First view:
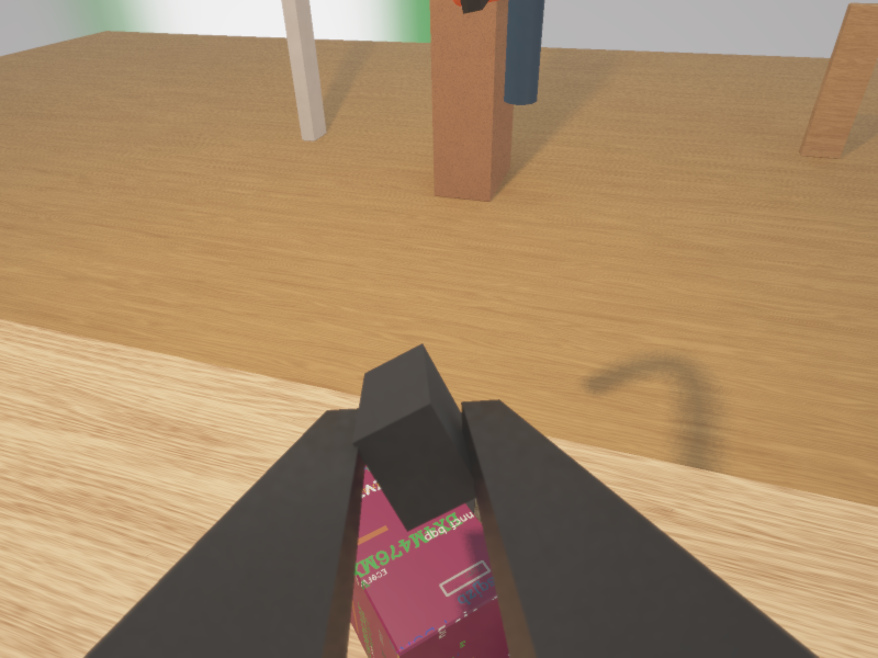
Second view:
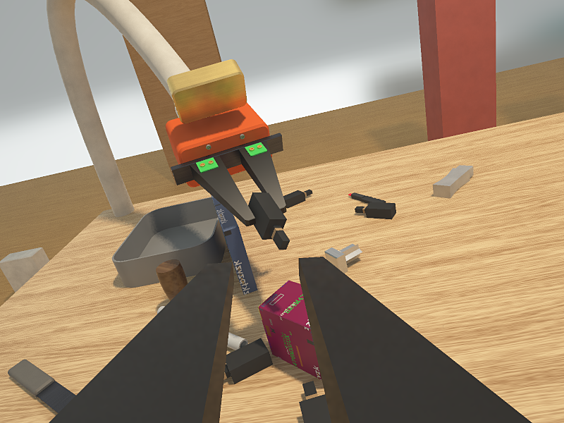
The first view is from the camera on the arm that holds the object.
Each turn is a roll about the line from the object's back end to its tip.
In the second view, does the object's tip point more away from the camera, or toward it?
Toward
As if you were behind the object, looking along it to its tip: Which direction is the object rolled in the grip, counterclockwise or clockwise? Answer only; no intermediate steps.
Counterclockwise
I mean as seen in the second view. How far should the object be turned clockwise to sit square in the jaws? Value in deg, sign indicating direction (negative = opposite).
-25.1
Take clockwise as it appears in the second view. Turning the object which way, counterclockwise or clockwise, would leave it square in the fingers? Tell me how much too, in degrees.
Counterclockwise, 25.1 degrees
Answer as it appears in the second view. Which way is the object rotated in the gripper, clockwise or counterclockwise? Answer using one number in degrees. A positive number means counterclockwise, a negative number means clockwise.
-25.1
